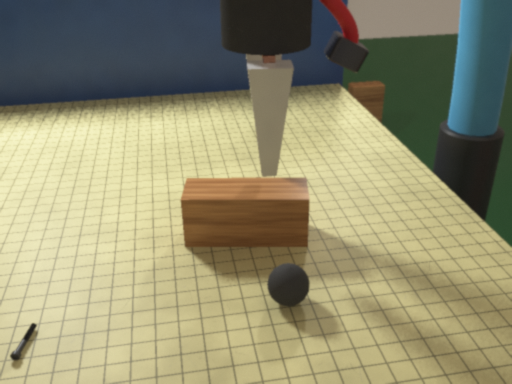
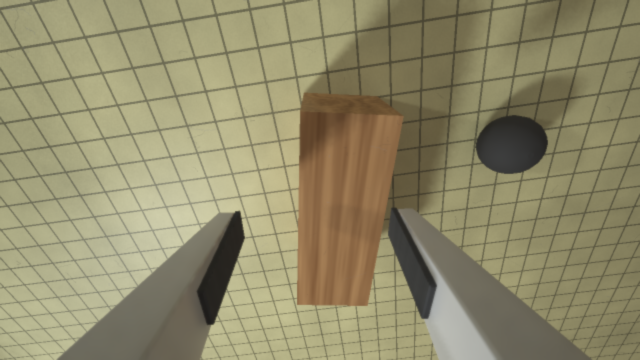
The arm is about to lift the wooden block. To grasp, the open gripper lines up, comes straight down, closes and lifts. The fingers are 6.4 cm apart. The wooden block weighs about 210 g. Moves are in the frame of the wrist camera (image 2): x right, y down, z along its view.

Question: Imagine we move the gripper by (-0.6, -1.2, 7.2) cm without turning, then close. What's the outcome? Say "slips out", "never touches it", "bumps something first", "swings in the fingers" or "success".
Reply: bumps something first

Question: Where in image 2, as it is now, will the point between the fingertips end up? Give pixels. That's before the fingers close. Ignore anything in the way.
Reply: (309, 189)

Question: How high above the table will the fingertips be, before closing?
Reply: 1.3 cm

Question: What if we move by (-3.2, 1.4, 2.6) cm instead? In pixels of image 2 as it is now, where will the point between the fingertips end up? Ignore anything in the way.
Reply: (256, 240)

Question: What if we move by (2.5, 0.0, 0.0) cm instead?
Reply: (373, 222)

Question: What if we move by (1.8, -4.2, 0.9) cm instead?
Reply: (355, 130)

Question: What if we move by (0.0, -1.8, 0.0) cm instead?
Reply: (316, 182)

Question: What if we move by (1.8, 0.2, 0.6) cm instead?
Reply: (356, 225)

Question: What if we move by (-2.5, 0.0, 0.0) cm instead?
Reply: (259, 222)

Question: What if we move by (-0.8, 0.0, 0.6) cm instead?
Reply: (299, 220)

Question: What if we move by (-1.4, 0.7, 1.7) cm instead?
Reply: (289, 231)
